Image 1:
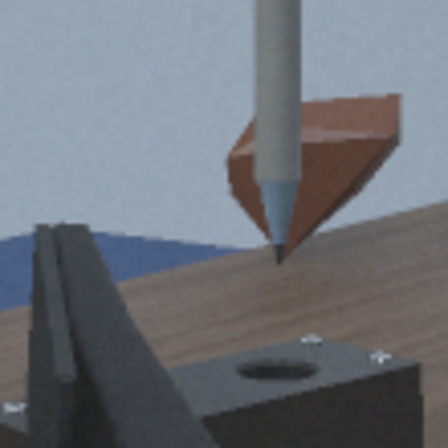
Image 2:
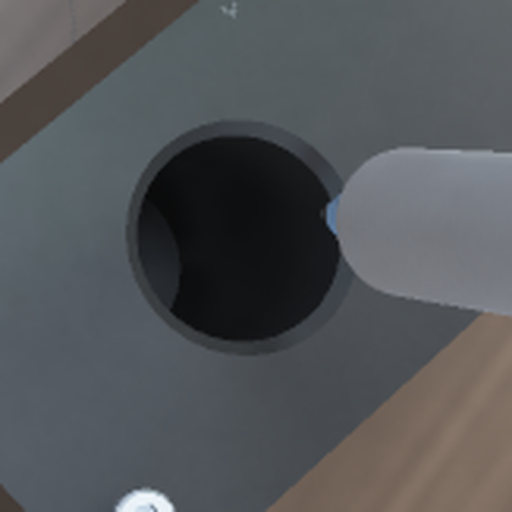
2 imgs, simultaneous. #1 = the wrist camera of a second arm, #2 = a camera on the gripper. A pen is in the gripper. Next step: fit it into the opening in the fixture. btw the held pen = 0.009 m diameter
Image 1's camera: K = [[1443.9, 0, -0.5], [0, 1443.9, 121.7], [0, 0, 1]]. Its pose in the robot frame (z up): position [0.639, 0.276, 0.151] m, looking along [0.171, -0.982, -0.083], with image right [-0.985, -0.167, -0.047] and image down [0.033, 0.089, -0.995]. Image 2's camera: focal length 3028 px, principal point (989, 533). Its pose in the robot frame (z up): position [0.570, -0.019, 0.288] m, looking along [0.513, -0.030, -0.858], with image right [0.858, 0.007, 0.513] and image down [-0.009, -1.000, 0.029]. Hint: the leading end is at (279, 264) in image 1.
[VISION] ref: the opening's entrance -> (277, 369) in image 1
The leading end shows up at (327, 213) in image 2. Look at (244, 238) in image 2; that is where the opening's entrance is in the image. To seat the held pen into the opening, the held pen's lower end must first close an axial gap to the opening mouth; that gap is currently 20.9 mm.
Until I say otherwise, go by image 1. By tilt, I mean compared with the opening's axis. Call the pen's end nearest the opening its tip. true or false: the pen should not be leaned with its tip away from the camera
false

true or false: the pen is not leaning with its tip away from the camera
true

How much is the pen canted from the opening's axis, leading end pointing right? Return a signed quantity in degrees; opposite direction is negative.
-1

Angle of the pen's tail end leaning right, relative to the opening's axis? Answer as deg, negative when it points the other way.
1

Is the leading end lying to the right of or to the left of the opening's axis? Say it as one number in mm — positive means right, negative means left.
1.0

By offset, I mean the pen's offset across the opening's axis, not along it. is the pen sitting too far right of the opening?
yes
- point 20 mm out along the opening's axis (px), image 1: (274, 268)
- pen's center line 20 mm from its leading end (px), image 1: (278, 161)
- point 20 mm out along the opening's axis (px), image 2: (337, 221)
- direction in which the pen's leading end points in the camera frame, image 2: [-0.49, -0.13, 0.86]
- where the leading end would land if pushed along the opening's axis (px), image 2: (231, 232)
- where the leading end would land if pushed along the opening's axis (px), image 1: (282, 370)
